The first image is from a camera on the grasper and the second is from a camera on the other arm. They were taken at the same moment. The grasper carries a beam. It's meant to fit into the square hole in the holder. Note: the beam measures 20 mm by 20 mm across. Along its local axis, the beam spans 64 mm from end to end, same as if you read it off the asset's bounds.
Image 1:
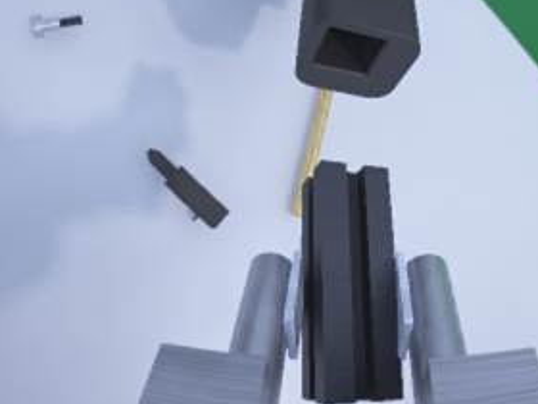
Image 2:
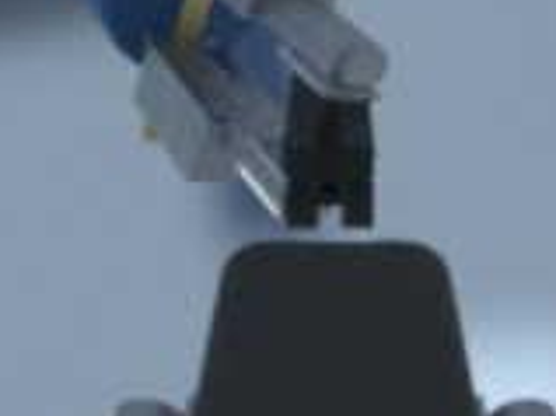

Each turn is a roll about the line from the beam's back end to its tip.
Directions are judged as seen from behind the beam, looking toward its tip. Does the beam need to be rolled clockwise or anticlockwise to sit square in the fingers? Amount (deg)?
20° anticlockwise

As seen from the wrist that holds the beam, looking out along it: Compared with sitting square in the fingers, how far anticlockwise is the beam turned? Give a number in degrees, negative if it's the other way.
-20
